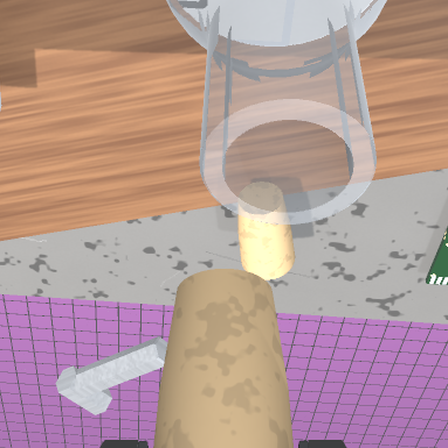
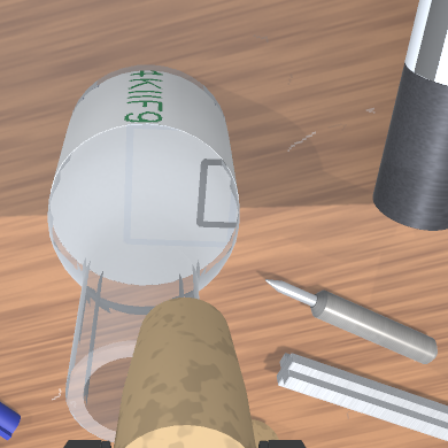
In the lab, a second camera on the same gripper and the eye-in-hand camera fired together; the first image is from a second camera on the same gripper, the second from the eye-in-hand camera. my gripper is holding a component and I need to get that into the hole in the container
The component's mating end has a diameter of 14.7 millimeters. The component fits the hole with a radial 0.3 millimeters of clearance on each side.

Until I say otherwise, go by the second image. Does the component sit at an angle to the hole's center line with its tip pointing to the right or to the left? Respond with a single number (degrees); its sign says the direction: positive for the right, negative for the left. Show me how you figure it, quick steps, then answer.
Tip at [184, 336]
10 mm back along its center line: [184, 387]
If it were straight, that would be at [186, 393]
The difference has a component of 1.8 px to the left
At about 8.33 px/mm, that's 1.8 / 8.33 = 0.2 mm
Its back end leans asin(0.2 / 10) = 1° that way, so its tip points to the right
So: 1

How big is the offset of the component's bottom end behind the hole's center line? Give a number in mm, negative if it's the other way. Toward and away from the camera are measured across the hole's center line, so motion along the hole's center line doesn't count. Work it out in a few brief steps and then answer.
The second image: tip at [184, 336], hole at [135, 396]
The first image: tip at [224, 294], hole at [287, 168]
Let g be the gap along the axis, d the offset away from the second image's camera, and s the offset to the right in the second image
s ≈ 6.8 mm
In the second image it looks -7.6 mm out along the axis: 0.71 g + 0.7 d - 0.03 s = -7.6
In the first image it looks 15.3 mm out along the axis: 0.71 g - 0.7 d - 0.08 s = 15.3
Solving: g = 5.9 mm, d = -16.6 mm
So: -16.6

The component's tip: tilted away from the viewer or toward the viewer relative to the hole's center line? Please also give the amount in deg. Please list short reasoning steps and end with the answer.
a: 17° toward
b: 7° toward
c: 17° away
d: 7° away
If it were straight, the component would be seen about 42° from end-on
It's seen about 35° from end-on
Its back end leans 42 - 35 = 7° toward the viewer, so its tip points away from the viewer
So: d

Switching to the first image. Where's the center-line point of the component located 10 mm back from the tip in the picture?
[224, 370]

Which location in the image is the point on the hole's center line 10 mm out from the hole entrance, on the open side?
[291, 235]

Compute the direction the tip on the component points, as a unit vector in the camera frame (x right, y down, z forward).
[0.00, -0.72, 0.69]

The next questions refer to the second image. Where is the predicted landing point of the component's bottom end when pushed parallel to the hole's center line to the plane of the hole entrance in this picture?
[183, 307]

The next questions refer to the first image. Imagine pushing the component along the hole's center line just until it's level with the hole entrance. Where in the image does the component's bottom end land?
[225, 256]
